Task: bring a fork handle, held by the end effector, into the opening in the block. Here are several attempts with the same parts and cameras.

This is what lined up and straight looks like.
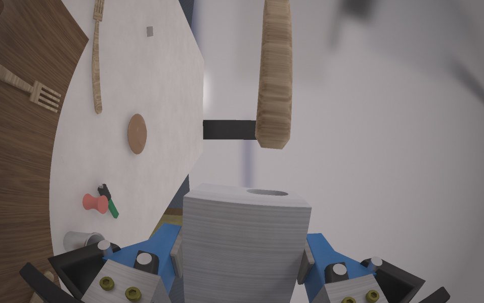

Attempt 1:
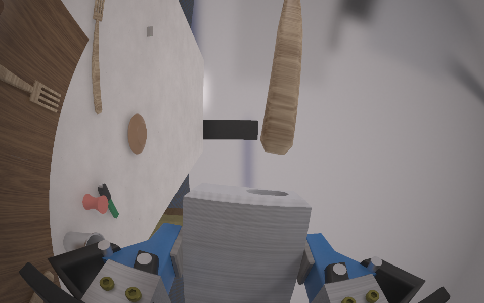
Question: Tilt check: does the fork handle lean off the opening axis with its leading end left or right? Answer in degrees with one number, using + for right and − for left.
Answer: -5
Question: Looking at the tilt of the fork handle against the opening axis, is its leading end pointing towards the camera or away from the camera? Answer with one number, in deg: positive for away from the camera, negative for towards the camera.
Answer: -7
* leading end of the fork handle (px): [274, 153]
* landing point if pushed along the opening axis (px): [271, 190]

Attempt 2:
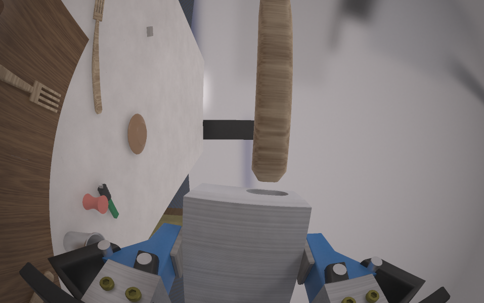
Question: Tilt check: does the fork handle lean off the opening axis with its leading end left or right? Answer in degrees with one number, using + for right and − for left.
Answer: 0
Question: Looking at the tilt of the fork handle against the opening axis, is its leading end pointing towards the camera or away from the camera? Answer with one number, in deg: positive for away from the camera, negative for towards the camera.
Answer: 12
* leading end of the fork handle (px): [268, 180]
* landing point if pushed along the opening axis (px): [266, 191]

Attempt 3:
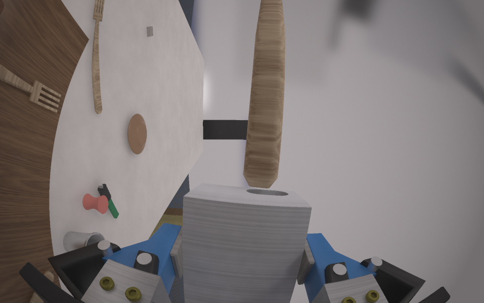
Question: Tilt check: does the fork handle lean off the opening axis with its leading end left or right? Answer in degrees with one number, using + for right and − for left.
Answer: 0
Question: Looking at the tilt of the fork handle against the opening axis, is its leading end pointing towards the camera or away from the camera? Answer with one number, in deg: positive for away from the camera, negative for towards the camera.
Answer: 1
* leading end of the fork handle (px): [259, 186]
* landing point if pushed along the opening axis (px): [258, 190]
